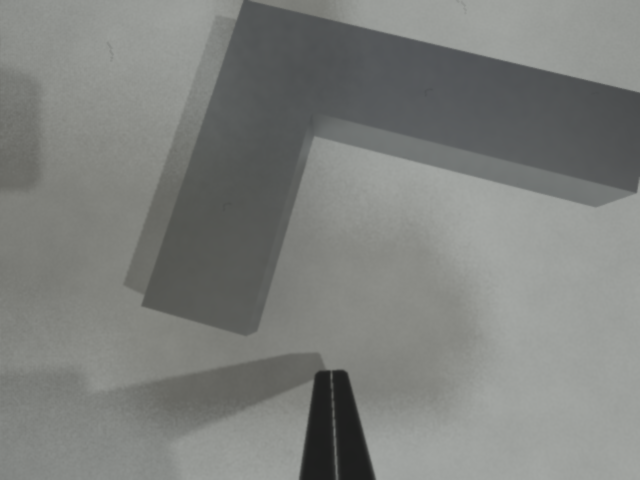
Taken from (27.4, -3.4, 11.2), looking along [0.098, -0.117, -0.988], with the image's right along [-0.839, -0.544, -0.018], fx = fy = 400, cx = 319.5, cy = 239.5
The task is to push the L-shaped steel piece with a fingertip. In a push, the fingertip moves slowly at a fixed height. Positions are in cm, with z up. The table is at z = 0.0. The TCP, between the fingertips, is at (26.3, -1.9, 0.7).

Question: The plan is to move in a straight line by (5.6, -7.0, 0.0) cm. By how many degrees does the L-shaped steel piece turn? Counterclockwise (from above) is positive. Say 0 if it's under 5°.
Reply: -19
